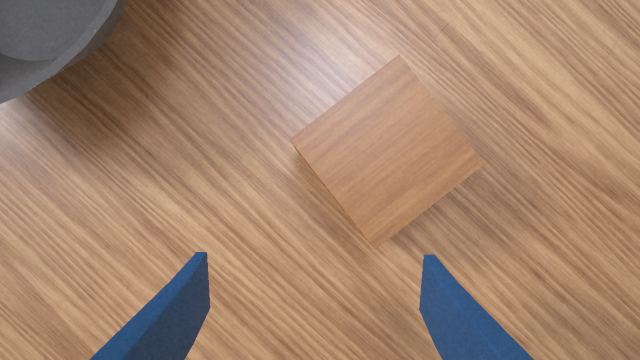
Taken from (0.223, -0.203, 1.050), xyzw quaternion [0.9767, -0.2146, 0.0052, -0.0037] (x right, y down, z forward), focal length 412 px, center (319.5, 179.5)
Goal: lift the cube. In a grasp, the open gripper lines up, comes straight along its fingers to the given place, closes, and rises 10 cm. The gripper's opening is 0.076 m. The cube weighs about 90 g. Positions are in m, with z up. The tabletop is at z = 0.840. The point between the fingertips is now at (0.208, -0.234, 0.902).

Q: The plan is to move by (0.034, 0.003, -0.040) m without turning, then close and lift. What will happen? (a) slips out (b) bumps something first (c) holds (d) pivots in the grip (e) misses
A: a
